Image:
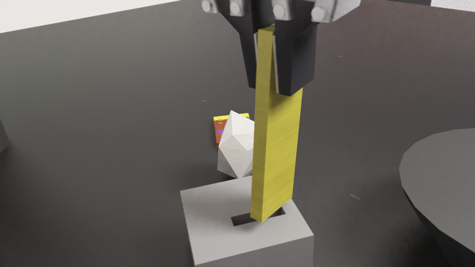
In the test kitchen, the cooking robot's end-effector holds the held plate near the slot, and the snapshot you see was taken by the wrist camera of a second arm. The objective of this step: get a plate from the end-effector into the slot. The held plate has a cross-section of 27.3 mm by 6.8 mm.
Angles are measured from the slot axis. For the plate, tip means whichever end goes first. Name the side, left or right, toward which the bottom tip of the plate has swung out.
left
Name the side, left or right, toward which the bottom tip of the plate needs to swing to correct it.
right
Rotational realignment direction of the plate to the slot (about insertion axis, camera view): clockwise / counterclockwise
clockwise
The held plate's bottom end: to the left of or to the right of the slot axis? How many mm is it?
7.2 mm right
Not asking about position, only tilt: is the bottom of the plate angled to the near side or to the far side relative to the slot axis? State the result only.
near side
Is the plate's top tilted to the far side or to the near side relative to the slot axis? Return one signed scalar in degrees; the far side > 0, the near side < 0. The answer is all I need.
4
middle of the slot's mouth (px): (258, 215)
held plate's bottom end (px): (271, 207)
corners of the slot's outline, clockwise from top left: (230, 217), (281, 205), (286, 214), (233, 226)
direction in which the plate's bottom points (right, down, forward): [-0.02, 0.90, 0.43]
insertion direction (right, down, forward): [0.07, 0.87, 0.49]
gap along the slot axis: 5.4 mm
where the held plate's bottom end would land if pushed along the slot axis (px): (272, 215)
